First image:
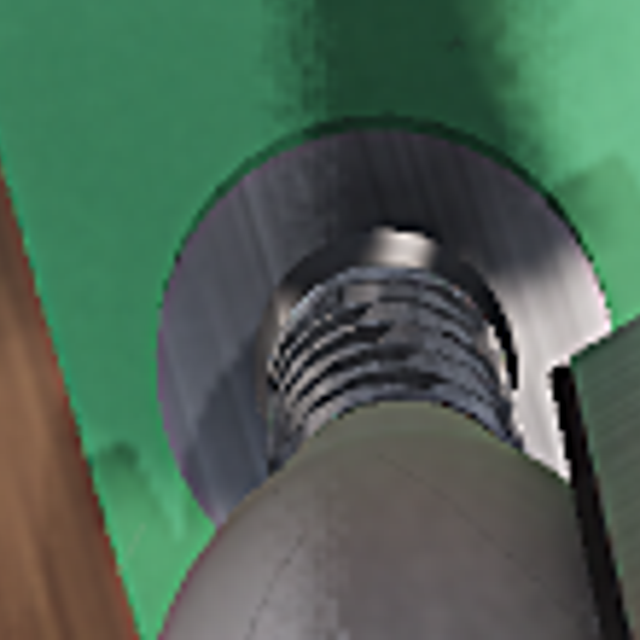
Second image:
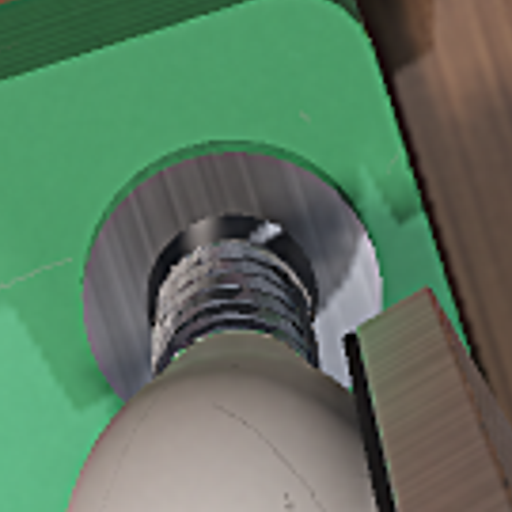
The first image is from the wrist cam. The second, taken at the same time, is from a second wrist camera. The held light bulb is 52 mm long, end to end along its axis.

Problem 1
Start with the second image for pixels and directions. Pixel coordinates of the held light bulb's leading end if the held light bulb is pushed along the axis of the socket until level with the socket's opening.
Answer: [231, 302]
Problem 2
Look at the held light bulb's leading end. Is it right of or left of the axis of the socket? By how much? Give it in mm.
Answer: left, 0.1 mm
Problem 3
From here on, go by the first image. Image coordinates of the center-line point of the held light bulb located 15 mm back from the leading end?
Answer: [401, 520]
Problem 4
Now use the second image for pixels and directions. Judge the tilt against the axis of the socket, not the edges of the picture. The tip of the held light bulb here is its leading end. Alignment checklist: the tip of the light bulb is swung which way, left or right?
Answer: right
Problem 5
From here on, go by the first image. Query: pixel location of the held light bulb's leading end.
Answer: [386, 381]
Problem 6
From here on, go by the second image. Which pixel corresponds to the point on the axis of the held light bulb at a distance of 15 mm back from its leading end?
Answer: [238, 407]
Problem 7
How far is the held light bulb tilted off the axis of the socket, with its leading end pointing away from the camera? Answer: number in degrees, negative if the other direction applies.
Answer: 3
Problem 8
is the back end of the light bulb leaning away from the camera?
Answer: no
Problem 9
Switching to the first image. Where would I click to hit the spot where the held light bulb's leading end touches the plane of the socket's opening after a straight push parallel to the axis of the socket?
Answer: [386, 363]
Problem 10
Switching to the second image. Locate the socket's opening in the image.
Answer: [232, 299]
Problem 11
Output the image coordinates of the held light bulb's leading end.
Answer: [232, 315]
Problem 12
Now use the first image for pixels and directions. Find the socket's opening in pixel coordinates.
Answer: [384, 368]
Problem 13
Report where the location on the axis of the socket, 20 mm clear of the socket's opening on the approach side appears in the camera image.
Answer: [389, 540]
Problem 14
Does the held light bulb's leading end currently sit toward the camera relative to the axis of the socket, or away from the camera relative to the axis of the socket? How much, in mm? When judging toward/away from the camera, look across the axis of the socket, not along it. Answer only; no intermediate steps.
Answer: toward, 0.3 mm
